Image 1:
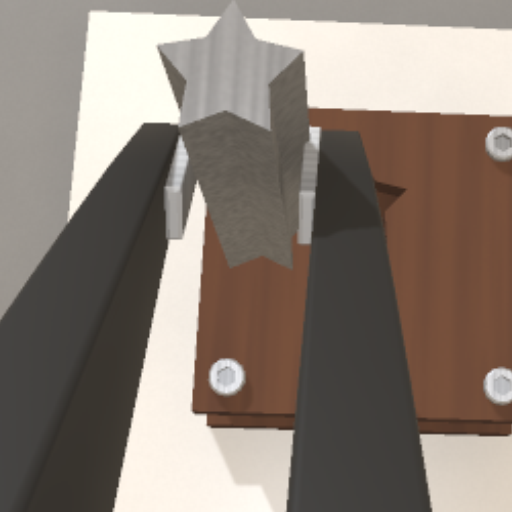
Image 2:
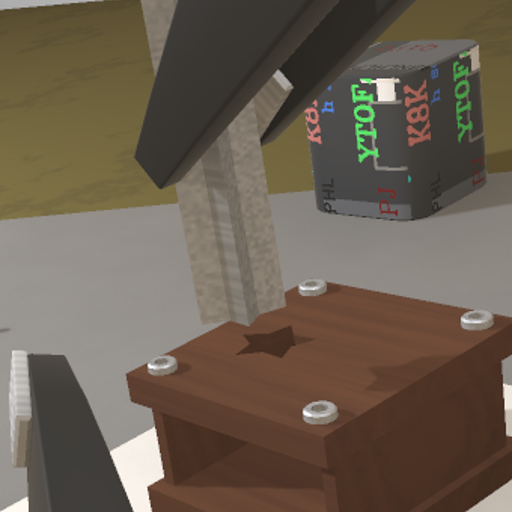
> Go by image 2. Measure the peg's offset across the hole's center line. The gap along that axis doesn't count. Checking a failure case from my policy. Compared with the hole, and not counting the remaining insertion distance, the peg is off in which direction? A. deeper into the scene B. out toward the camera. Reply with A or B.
B
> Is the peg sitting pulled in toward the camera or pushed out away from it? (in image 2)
Pulled in toward the camera, 16.4 mm.
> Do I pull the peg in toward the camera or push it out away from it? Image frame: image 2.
Push it out away from the camera, 16.4 mm.
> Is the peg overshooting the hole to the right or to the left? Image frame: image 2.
left
